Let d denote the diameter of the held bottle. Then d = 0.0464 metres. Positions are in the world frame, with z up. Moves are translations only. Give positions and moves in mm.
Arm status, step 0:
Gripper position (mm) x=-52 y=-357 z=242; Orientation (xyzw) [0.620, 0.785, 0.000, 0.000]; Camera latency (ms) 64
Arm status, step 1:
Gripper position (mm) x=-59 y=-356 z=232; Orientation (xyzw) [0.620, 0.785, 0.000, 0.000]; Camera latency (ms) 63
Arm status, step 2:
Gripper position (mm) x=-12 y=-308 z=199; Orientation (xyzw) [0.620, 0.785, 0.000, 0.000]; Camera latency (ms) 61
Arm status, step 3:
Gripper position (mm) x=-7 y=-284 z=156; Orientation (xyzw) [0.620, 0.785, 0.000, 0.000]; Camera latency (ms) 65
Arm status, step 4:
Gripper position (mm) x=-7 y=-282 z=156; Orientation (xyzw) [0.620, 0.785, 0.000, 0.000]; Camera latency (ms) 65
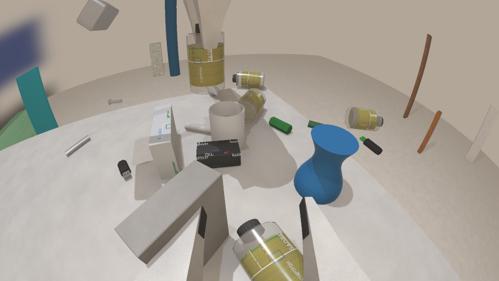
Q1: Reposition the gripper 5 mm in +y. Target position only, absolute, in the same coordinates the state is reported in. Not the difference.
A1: x=-7 y=-277 z=156
